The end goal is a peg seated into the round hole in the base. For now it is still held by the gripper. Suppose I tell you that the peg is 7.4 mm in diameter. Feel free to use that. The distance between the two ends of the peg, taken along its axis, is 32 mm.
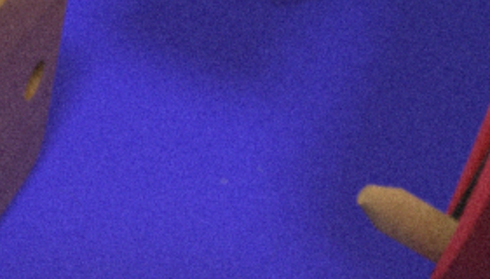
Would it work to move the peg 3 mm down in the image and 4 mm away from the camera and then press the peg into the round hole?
Not yet. That move goes the wrong way. Tilt the peg's rear end 8° up in the image and 19° towards the camera, pivoting on its leading end. Shift the peg 3 mm down in the image and 4 mm towards the camera. Then guide it straight in.
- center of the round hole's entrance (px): (34, 80)
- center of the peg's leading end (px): (364, 194)
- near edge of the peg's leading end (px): (368, 196)
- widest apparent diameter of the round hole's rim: 44 px
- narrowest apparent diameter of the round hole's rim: 11 px
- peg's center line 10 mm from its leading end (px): (420, 227)
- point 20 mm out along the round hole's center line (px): (143, 125)
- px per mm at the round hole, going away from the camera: 1.5
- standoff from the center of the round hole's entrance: 55 mm
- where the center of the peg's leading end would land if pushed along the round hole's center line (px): (46, 65)
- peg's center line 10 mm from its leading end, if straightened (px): (431, 222)
